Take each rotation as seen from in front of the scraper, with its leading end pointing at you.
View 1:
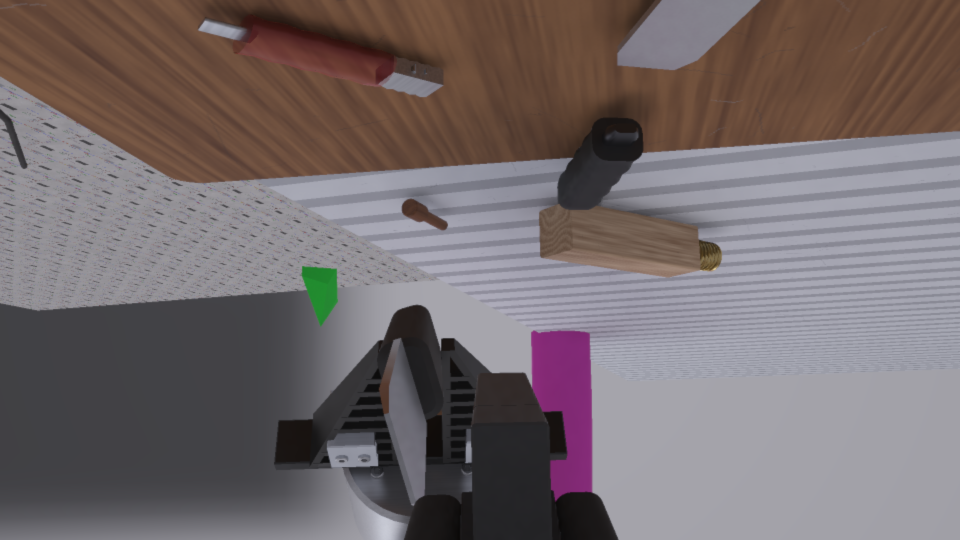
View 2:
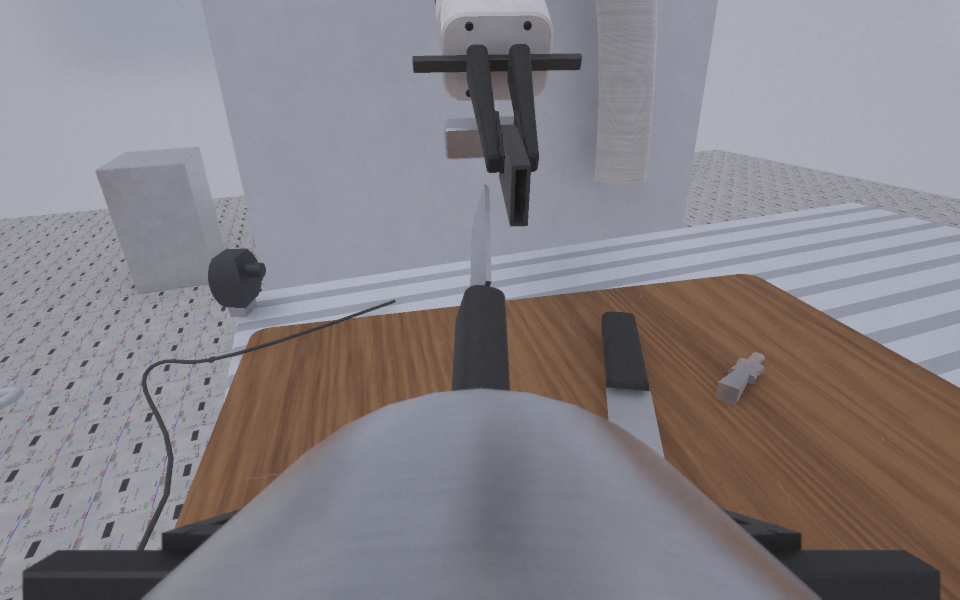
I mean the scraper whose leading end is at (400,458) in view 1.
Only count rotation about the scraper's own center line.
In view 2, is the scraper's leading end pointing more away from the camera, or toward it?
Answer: Away
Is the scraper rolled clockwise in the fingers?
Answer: No
